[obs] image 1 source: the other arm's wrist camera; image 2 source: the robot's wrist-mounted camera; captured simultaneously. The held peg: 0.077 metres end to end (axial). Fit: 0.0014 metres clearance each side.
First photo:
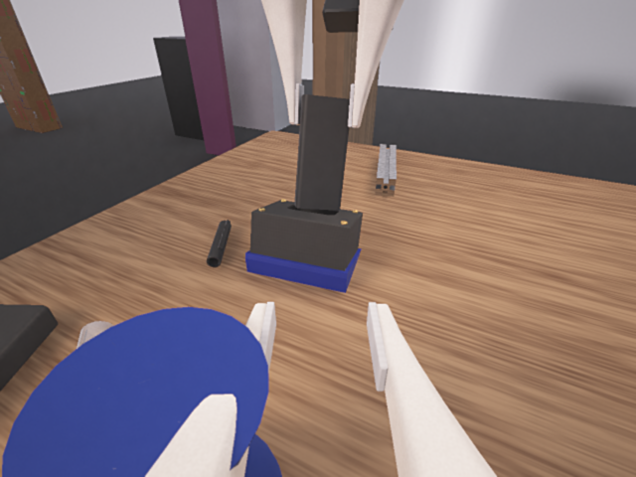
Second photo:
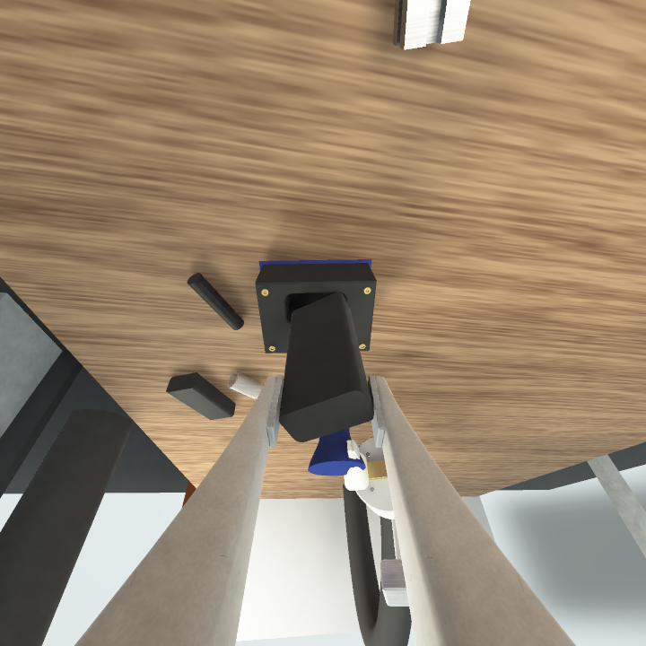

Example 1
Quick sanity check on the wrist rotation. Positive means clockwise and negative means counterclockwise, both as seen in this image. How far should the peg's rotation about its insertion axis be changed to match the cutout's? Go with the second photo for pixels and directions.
25°
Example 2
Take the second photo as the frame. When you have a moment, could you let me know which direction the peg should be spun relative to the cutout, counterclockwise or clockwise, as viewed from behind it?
Clockwise
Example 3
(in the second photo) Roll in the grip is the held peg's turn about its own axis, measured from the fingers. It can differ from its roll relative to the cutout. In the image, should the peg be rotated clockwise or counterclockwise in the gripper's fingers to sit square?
clockwise
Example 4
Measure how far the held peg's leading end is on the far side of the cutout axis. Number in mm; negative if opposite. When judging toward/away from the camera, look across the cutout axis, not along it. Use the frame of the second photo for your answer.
1.6
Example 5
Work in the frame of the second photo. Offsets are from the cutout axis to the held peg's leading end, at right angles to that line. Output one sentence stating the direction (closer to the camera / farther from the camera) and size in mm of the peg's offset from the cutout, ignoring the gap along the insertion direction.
The peg is 1.6 mm farther from the camera.
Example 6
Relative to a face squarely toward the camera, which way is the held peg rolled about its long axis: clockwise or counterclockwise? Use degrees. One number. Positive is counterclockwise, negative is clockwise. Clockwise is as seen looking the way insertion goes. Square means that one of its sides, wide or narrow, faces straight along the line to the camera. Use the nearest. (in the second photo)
23
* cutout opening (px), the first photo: (313, 209)
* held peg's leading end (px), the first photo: (317, 206)
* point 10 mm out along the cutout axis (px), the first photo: (314, 196)
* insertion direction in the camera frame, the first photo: [-0.09, 0.95, 0.30]
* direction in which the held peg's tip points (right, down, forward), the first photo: [-0.09, 0.95, 0.31]
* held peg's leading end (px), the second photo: (321, 313)
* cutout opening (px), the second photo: (315, 309)
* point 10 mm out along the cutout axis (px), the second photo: (316, 317)
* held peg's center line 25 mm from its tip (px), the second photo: (322, 337)
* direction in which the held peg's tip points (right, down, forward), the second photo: [-0.03, -0.54, 0.84]
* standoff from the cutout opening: 2.9 mm
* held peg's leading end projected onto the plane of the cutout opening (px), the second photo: (321, 311)
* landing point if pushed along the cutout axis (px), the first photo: (316, 210)
